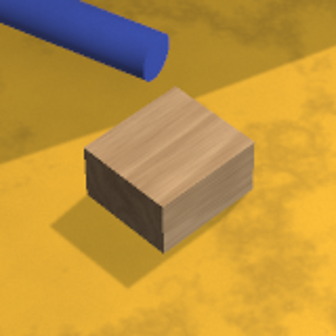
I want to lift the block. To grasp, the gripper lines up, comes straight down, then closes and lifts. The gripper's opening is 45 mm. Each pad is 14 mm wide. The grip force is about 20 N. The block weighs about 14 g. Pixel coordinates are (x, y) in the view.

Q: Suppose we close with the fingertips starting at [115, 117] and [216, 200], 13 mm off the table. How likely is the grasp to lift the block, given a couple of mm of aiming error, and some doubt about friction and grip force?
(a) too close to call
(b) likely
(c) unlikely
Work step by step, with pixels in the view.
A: Way in: clear.
The fingers overlap it by 7 mm from their tips.
Width at the pads: 33 mm
Once gripped, the pads press on it head-on.
Weight: about 14 g
Center of mass: [169, 168], 0 mm horizontally from the middle of where it's gripped
The pads can hold that.
Answer: b
